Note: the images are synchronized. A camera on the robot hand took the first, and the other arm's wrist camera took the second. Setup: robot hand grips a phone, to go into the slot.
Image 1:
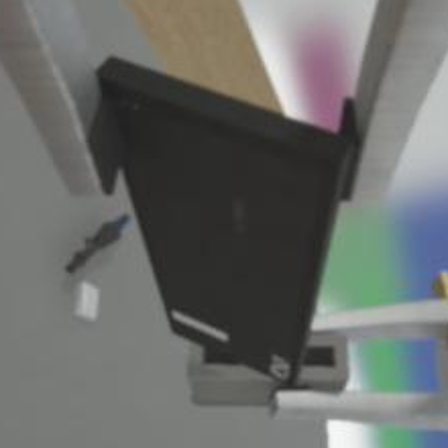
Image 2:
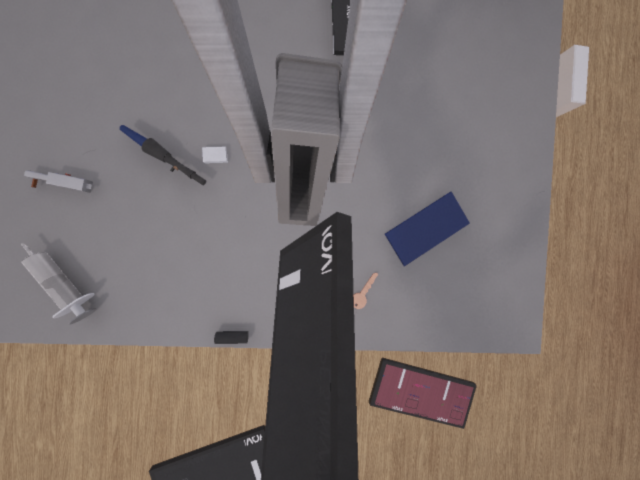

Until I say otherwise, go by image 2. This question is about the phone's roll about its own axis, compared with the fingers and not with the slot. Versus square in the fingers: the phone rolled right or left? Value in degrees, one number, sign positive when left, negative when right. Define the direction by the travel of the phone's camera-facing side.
-25

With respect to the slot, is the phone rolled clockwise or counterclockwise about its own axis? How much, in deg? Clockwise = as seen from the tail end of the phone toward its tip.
clockwise, 25°

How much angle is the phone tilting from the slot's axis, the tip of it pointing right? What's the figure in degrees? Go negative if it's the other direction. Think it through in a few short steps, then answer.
Tip at (309, 236)
50 mm back along its center line: (305, 335)
If it were straight, that would be at (305, 335)
The difference has a component of 0.0 px left
At about 2.16 px/mm, that's 0.0 / 2.16 = 0.0 mm
Its tail end leans asin(0.0 / 50) = 0° that way
So: 0

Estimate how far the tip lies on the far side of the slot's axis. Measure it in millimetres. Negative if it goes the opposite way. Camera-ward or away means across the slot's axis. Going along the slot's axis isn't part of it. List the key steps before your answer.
Image 2: tip at (309, 236), slot at (300, 192)
Image 1: tip at (235, 352), slot at (269, 355)
Let g be the gap along the axis, d the offset away from image 2's camera, and s the offset to the right in image 2
s ≈ 5.8 mm
In image 2 it looks 22.9 mm out along the axis: 0.85 g + 0.53 d - 0.01 s = 22.9
In image 1 it looks -15.5 mm across the axis (right is positive): -0.99 d + 0.1 s = -15.5
Solving: g = 16.9 mm, d = 16.2 mm
So: 16.2
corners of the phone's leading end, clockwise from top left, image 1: (180, 319), (301, 373), (294, 388), (171, 333)
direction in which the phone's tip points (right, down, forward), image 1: [-0.02, 0.49, 0.87]
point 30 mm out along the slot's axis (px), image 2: (297, 248)
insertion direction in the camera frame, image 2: [0.02, -0.93, 0.37]
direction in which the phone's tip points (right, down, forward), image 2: [0.02, -0.93, 0.37]
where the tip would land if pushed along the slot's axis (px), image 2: (310, 208)
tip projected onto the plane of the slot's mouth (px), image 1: (236, 366)

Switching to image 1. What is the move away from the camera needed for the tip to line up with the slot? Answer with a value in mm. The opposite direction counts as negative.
6.1

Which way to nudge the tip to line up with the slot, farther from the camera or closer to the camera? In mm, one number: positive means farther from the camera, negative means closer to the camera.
6.1
